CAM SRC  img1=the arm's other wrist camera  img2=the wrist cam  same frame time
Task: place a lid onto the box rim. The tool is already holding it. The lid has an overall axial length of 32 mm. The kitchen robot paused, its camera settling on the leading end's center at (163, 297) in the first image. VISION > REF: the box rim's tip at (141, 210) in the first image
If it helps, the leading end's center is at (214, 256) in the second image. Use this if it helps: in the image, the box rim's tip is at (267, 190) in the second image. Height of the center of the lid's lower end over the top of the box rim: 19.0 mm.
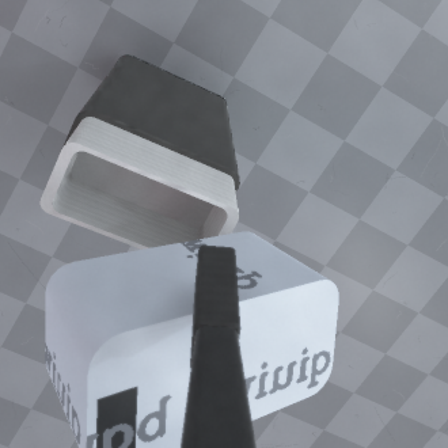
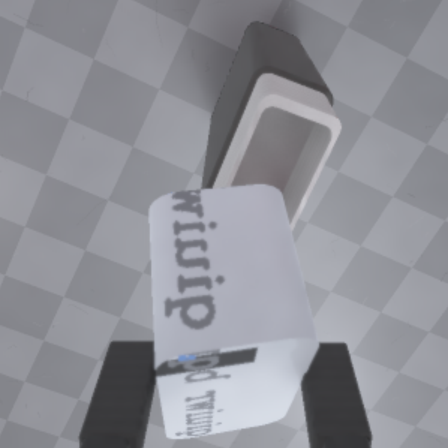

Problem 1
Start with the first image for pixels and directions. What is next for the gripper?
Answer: Swing the lid's back end 27° left and 12° to the far side, pivoting on its leading end. Twist it 20° clockwise, as seen from its back end. Shift the lid 9.5 mm left and 13.2 mm to the near side. Then push it straight on.
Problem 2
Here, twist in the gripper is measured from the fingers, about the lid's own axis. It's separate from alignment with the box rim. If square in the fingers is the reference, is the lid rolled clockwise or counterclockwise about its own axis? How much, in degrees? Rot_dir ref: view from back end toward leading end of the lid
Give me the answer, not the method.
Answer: 2° clockwise
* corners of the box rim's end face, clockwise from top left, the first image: (66, 138), (243, 211), (208, 275), (36, 209)
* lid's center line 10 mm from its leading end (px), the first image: (181, 316)
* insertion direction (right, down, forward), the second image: [-0.04, -0.33, 0.94]
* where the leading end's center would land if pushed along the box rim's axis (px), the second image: (216, 217)
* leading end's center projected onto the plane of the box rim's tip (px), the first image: (168, 255)
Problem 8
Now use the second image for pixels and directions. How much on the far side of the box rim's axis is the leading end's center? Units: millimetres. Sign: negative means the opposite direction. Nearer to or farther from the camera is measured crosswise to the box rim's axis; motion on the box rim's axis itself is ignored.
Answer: 7.9
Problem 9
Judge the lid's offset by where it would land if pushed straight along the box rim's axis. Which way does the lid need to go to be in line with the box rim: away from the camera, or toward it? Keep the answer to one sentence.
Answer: It needs to go toward the camera.
